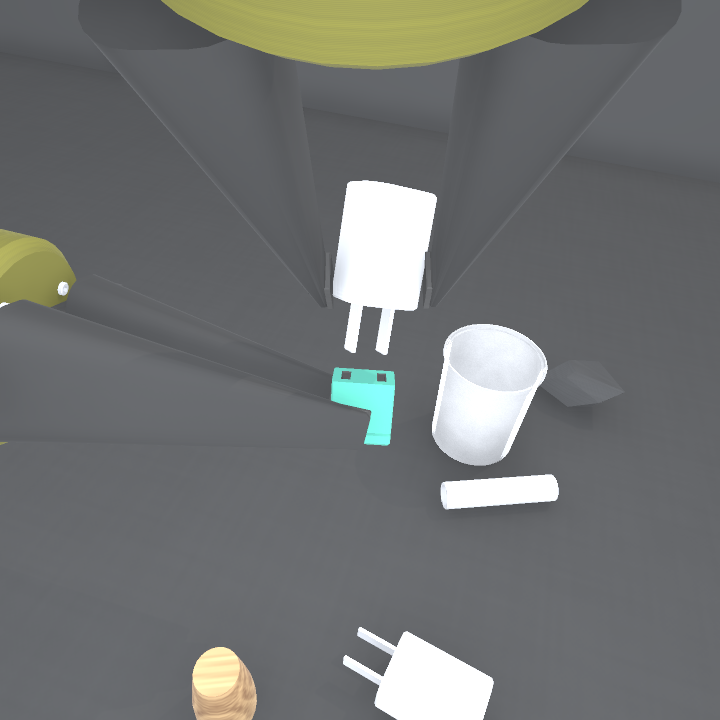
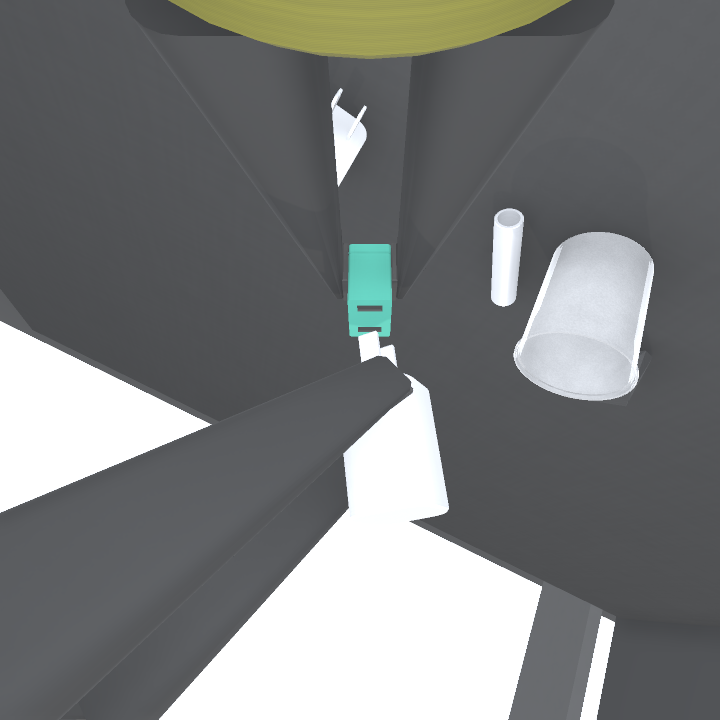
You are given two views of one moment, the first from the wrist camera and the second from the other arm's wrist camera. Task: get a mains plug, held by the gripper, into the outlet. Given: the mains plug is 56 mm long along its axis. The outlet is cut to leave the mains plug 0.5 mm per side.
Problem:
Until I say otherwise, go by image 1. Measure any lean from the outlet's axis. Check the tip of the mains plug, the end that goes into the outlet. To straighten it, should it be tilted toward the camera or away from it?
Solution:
Away from it

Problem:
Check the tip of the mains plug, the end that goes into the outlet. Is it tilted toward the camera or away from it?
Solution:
Toward the camera

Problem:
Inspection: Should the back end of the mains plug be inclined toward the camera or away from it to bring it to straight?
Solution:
The back end should be inclined 7° toward the camera.

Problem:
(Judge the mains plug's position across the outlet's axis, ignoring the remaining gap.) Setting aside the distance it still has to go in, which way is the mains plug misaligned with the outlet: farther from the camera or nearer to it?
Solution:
Farther

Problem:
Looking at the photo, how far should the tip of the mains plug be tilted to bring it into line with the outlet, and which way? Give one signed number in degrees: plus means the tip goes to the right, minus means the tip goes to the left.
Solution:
5°
